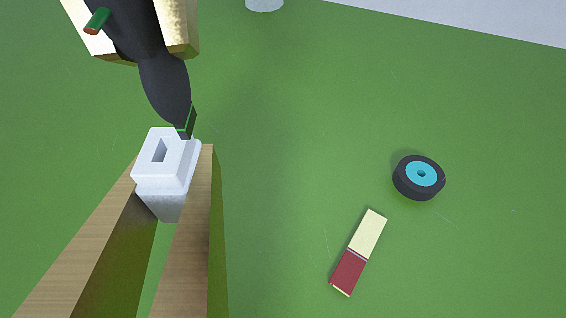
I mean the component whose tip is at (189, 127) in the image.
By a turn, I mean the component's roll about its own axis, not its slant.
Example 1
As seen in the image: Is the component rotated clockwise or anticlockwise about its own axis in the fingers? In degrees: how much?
15 degrees clockwise
